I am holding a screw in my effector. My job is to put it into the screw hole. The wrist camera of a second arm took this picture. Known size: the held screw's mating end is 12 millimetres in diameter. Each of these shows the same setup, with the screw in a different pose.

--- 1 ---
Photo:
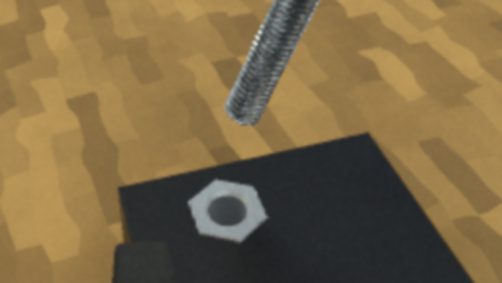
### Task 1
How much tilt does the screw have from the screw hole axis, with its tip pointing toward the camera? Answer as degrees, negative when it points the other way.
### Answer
3
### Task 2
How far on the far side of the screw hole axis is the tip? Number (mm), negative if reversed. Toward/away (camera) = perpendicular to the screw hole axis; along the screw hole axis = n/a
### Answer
13.7
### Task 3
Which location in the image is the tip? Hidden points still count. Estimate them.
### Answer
(241, 113)
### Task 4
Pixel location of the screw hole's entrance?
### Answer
(227, 208)

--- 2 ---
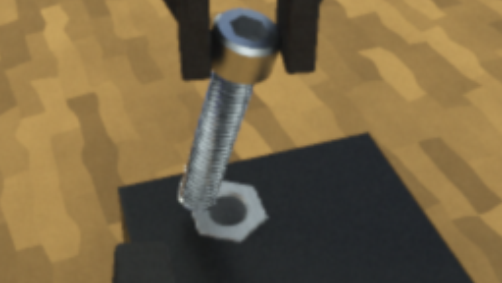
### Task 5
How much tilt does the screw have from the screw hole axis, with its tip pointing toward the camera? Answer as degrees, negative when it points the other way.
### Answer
-5
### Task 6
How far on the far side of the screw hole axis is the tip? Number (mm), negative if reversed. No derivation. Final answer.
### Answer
-0.9
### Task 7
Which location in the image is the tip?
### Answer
(196, 197)
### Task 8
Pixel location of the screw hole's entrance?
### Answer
(227, 208)

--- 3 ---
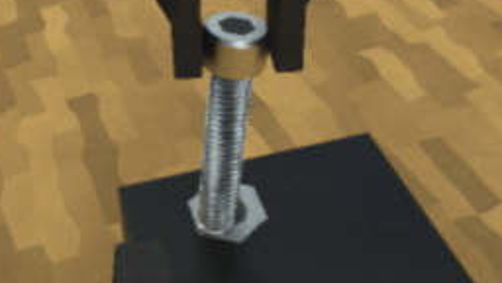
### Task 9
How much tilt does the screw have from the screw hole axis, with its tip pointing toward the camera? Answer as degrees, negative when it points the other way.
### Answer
5
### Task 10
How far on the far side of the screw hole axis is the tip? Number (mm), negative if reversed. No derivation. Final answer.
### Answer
-5.9
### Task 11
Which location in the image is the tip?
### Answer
(215, 221)
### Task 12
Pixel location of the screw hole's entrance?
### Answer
(227, 208)
